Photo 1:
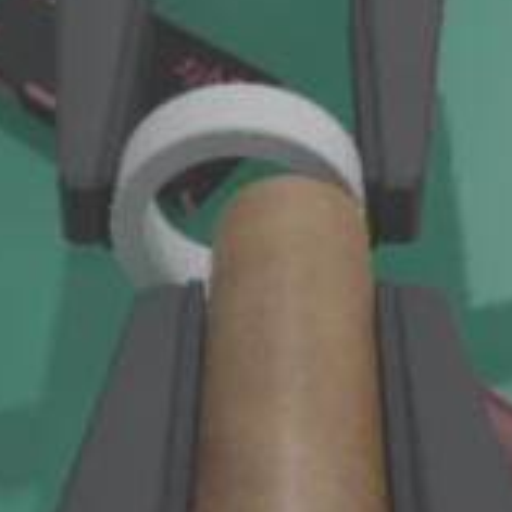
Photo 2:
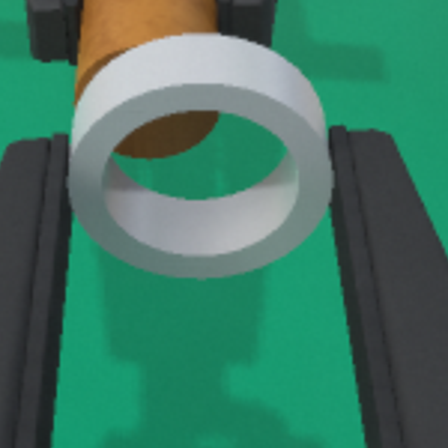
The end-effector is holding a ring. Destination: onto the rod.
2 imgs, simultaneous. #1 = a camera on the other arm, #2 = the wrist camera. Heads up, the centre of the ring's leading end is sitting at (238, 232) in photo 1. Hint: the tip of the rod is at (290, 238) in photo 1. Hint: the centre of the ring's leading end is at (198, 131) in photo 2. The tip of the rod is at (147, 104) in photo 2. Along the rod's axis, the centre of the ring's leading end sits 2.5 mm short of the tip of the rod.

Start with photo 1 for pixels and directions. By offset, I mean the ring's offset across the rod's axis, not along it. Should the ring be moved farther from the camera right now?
No
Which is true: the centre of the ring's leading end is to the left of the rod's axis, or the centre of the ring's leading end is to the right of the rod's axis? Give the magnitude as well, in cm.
0.5 cm left
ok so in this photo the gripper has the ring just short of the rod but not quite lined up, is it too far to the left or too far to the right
too far to the left
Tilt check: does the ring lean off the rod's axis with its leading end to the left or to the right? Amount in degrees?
0 degrees
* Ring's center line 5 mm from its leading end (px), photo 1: (240, 198)
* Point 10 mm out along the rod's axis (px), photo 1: (290, 170)
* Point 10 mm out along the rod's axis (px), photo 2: (145, 178)
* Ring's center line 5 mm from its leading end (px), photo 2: (199, 168)
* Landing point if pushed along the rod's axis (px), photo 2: (198, 113)
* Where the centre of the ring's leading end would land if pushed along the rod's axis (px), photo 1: (237, 249)
